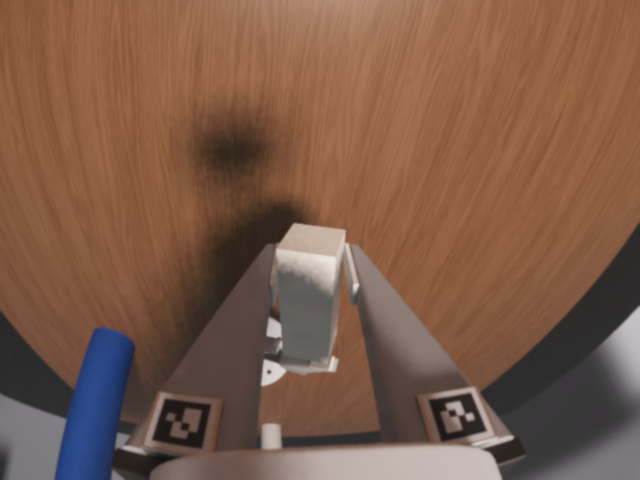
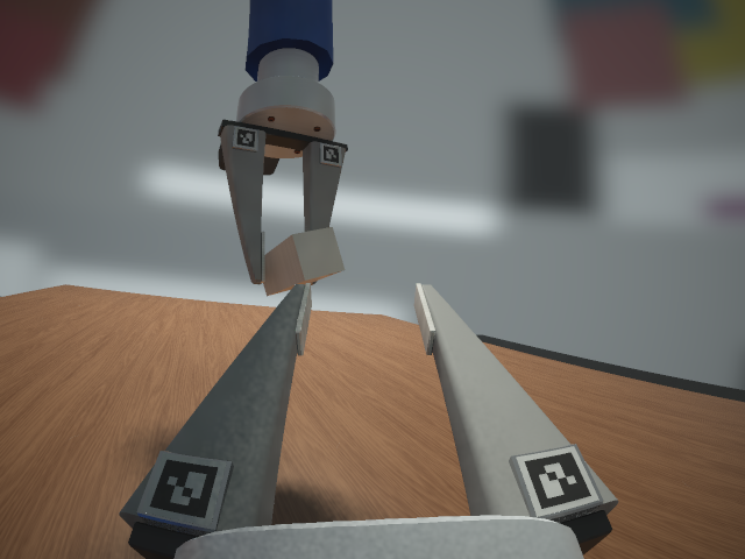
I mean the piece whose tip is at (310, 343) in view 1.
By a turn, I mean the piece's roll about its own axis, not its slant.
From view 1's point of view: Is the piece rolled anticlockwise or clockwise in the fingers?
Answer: Clockwise

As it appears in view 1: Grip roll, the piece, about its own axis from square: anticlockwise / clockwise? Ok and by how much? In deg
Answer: Clockwise, 15°

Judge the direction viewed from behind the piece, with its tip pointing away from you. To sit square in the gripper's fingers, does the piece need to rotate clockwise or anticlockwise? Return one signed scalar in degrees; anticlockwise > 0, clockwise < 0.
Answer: 15

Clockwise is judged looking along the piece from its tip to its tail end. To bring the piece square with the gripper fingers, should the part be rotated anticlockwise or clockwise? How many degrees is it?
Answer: Clockwise, 15°
